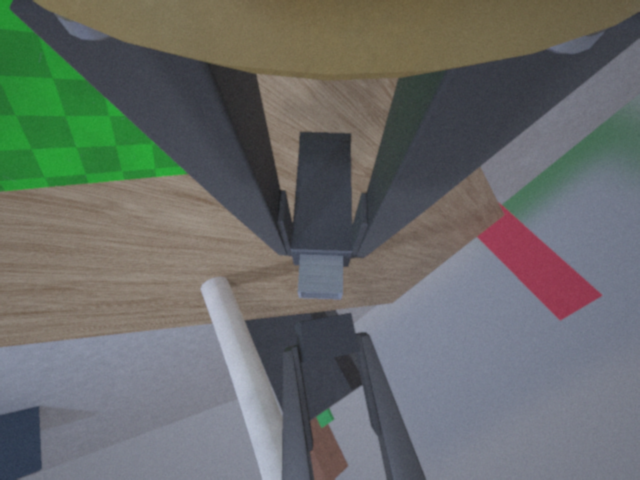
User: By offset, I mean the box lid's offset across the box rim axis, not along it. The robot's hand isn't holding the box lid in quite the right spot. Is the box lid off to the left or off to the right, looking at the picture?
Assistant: It's off to the right.

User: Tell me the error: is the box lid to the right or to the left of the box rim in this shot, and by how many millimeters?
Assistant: To the right, 1.0 millimeters

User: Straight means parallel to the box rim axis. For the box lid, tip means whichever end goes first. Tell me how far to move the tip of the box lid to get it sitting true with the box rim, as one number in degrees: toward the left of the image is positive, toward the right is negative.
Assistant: -12°

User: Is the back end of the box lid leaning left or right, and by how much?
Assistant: Right, 12°

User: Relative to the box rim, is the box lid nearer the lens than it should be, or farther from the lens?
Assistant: Farther

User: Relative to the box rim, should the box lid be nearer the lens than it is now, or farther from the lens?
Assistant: Nearer

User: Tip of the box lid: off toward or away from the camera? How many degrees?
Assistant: Toward, 9°
